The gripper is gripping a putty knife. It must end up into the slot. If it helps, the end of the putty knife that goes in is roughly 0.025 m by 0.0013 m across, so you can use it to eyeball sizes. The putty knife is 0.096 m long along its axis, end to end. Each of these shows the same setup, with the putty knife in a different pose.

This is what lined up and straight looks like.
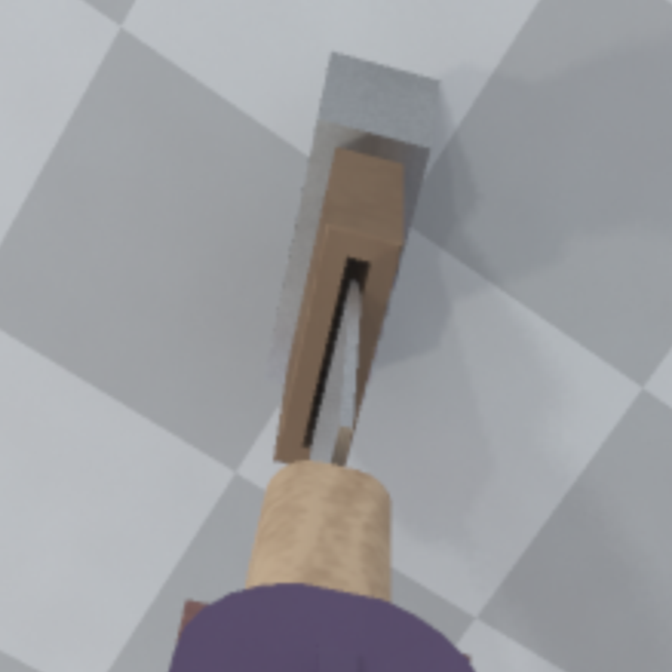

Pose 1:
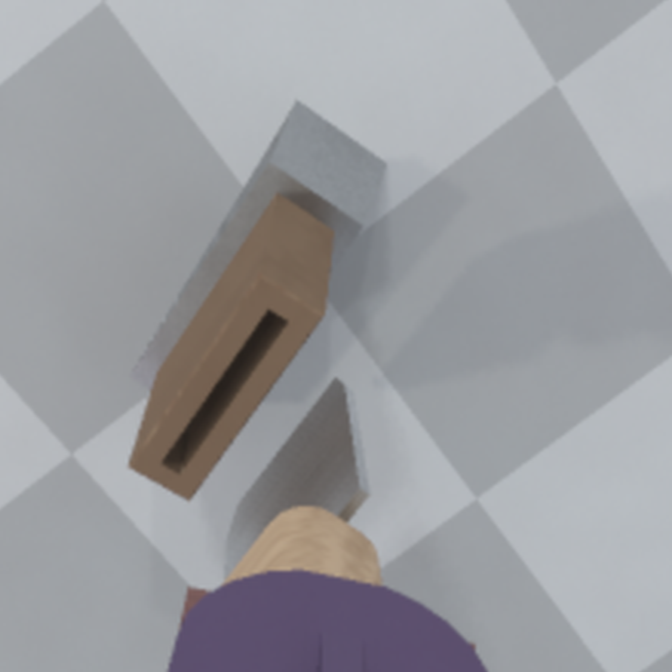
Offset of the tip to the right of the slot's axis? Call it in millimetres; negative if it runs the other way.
9.1
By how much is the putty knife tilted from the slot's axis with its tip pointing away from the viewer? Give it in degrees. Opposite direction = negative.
9
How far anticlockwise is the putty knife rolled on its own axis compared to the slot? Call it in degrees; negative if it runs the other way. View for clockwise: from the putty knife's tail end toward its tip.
-3
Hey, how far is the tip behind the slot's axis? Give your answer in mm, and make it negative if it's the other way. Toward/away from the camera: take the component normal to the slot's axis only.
3.9
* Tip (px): (287, 443)

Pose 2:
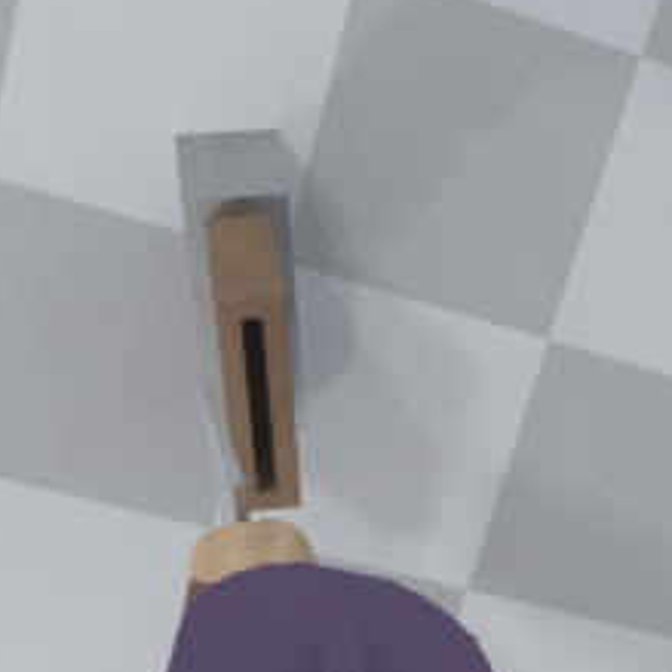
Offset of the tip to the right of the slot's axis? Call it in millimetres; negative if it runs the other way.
-6.6
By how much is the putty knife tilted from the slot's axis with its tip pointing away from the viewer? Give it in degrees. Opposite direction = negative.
9
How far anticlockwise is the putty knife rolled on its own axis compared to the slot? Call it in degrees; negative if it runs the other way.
1
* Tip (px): (215, 464)

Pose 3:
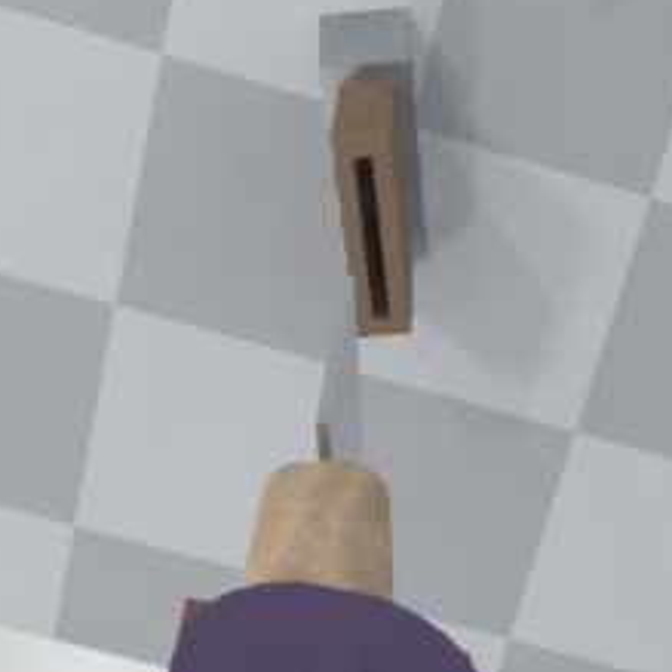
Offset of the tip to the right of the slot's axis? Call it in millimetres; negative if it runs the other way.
-1.0
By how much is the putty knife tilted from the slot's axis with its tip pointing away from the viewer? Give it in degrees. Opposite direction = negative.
0
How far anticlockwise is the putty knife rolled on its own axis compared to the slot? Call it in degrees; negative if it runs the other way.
-4
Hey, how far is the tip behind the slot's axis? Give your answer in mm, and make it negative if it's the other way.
-7.2
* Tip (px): (355, 357)

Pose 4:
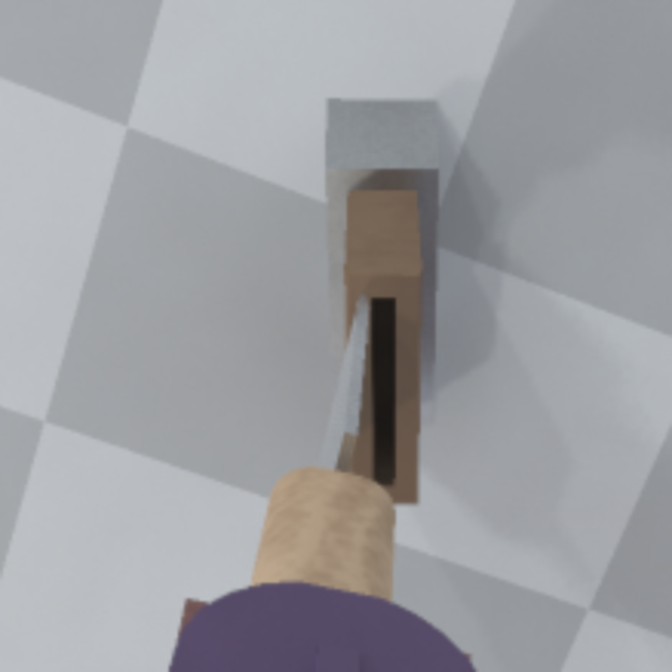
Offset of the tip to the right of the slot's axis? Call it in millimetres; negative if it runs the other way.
-5.1
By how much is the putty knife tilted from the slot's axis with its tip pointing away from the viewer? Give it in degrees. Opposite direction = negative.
1
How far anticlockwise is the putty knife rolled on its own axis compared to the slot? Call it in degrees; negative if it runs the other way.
-14
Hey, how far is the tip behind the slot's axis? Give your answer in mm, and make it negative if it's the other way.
-3.5
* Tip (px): (343, 373)

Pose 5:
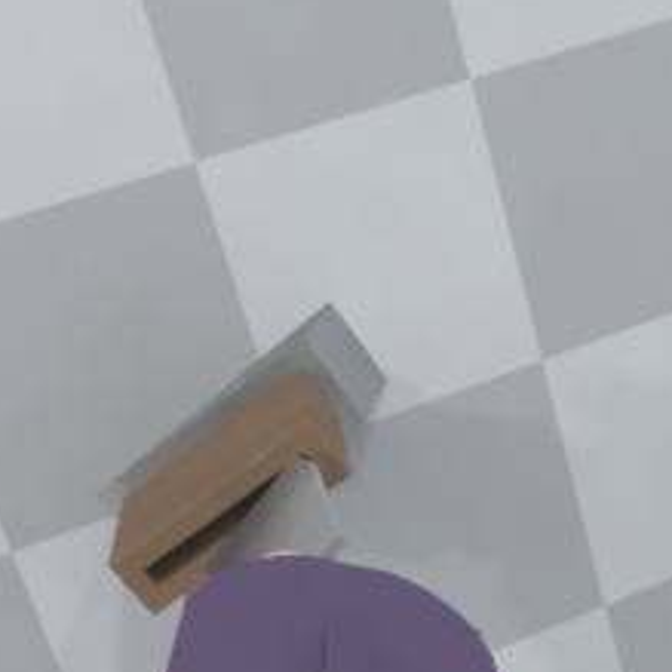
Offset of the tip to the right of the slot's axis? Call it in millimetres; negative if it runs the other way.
2.1
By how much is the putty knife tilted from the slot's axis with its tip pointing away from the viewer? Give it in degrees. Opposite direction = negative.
3
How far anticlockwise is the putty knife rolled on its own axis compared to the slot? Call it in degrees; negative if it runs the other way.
14
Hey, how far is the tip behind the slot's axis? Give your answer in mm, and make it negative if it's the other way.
-0.5
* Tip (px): (245, 520)

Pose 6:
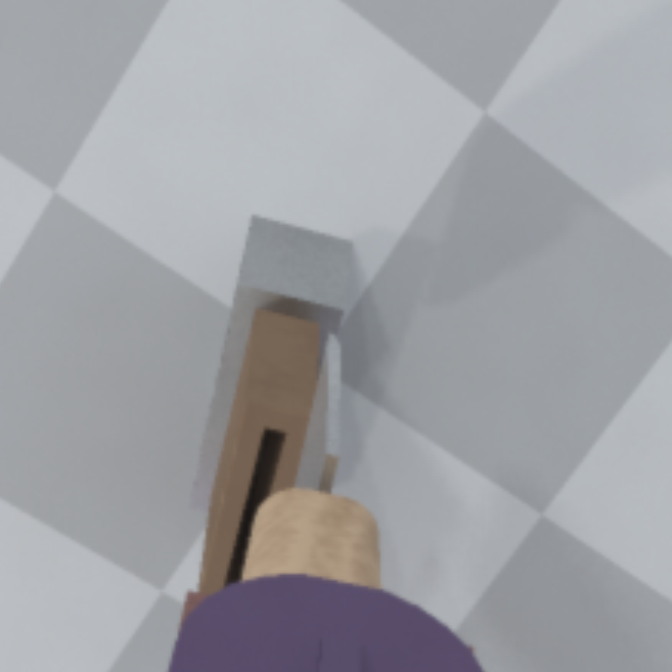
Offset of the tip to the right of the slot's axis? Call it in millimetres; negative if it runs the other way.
6.9
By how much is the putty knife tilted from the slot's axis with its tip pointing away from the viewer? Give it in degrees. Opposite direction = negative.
6
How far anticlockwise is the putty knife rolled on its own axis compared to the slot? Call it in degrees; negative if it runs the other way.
2
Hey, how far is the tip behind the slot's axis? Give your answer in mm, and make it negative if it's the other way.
-17.2
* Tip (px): (313, 413)

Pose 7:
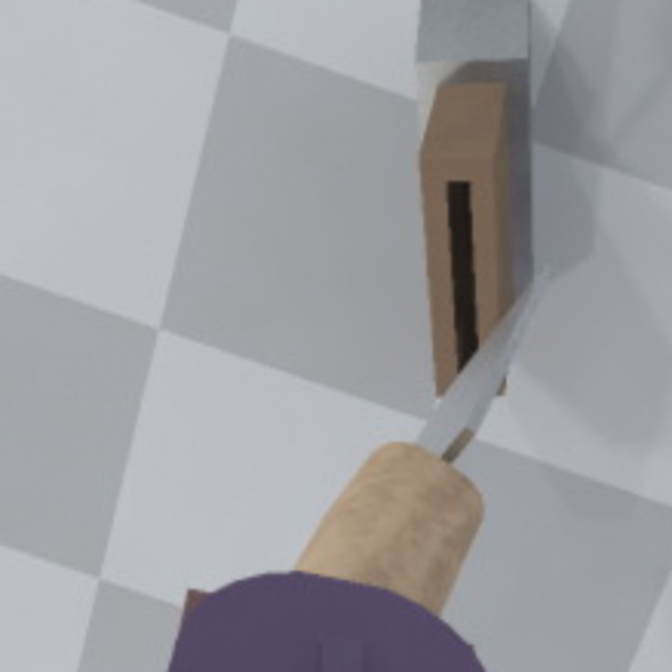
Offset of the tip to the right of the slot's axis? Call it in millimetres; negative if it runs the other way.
5.0
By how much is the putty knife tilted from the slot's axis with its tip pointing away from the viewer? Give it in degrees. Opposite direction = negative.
-3
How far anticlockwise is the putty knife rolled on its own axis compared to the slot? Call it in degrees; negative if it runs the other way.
-36
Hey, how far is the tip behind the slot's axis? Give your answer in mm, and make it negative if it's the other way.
-0.8
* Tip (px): (498, 329)
